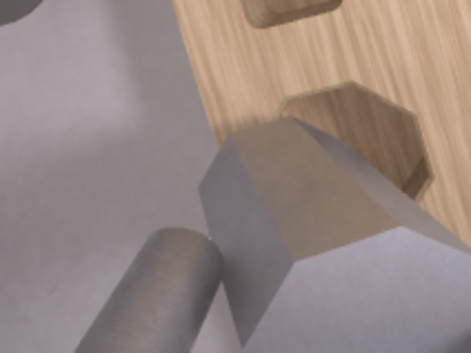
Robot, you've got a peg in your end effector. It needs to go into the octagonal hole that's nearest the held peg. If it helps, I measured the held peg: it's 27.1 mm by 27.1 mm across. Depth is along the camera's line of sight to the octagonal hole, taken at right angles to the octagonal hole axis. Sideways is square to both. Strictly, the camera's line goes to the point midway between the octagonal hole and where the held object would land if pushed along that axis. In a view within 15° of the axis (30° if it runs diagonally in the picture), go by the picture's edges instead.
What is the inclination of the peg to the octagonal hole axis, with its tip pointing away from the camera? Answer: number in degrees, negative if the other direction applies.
+12
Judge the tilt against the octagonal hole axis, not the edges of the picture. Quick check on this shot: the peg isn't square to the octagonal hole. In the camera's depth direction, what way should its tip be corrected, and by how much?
Toward the camera, 12°
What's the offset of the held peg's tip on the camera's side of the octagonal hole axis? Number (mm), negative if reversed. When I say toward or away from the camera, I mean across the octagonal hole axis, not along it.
-6.3
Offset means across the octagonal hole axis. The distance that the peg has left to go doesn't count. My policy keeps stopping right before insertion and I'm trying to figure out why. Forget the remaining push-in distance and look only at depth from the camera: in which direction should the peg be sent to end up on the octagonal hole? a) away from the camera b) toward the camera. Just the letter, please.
b
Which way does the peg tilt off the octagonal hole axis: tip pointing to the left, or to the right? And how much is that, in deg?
17° left
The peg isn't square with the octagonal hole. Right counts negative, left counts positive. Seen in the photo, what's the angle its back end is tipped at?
-17°
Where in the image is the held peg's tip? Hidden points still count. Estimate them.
[281, 195]
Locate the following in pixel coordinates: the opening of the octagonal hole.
[342, 167]
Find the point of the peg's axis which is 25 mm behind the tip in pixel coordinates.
[311, 242]
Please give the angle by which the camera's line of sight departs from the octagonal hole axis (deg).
21
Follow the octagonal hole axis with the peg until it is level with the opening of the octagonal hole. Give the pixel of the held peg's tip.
[289, 179]
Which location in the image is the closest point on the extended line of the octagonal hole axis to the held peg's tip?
[338, 182]
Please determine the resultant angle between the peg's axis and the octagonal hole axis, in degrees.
21
